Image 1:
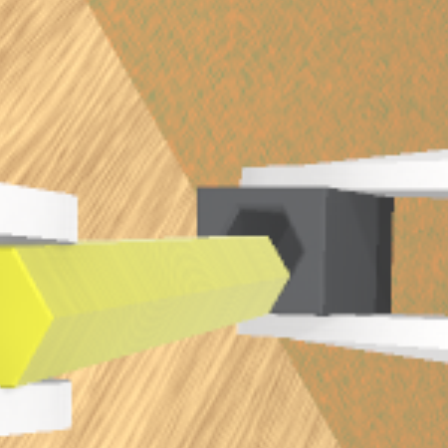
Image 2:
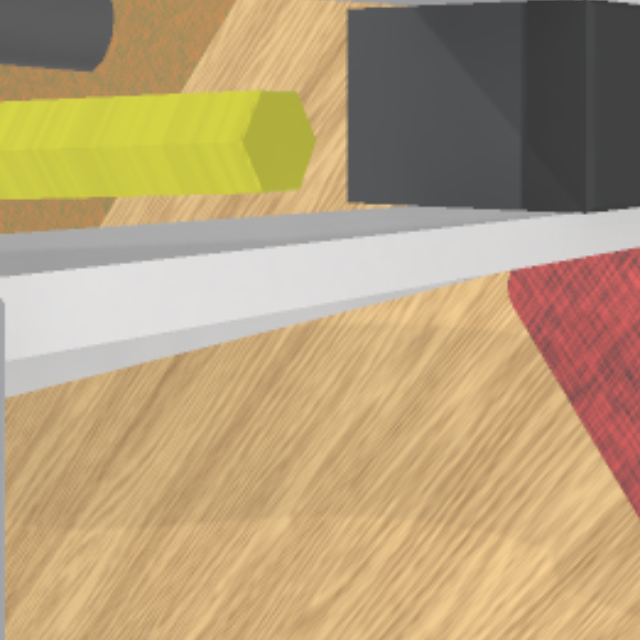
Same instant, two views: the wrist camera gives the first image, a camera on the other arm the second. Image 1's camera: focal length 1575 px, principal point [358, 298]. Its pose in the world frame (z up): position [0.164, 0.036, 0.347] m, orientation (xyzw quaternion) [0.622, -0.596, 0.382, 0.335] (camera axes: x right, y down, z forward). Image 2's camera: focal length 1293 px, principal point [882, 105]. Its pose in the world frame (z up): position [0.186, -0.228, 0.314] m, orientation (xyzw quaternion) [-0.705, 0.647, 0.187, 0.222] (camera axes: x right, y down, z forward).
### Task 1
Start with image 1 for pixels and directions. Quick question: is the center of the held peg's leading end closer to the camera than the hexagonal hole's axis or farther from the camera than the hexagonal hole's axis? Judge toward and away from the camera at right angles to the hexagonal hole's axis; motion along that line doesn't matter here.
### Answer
closer

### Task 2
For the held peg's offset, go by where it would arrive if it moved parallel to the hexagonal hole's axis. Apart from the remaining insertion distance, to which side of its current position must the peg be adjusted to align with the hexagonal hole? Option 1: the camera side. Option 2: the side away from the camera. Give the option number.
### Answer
2

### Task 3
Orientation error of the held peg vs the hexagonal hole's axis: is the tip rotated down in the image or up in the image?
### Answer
up

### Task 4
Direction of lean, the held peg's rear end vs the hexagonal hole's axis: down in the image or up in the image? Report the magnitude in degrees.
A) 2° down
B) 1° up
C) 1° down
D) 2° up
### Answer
A

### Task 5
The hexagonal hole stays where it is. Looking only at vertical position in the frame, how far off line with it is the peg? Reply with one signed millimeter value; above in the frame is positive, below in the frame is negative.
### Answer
-3.1 mm

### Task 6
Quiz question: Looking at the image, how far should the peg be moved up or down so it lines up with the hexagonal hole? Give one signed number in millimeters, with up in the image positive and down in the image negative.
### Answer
+3.1 mm

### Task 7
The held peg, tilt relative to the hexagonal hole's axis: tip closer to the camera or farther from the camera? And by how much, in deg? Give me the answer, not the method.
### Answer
13° farther

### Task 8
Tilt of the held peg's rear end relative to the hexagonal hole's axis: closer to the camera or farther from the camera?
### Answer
closer

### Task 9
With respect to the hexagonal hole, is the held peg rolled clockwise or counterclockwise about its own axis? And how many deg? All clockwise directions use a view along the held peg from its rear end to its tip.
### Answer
1° counterclockwise
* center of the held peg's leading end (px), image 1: [246, 275]
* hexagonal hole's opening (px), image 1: [258, 249]
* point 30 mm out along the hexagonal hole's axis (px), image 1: [141, 242]
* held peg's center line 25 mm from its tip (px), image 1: [195, 283]
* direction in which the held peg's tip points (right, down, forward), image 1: [0.14, -0.05, 0.99]
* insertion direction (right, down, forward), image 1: [0.36, 0.00, 0.93]
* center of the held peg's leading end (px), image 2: [281, 141]
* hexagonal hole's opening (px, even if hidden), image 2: [424, 105]
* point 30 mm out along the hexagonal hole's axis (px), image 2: [198, 105]
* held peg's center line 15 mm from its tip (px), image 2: [139, 146]
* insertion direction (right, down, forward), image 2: [0.90, 0.00, -0.43]
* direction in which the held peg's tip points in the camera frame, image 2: [0.98, -0.04, -0.22]
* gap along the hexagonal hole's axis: 12.8 mm
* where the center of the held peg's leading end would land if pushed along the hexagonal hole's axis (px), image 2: [385, 142]
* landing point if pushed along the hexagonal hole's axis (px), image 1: [290, 276]

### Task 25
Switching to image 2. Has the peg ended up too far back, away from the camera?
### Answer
No

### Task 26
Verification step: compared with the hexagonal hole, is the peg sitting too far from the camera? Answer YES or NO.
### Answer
NO
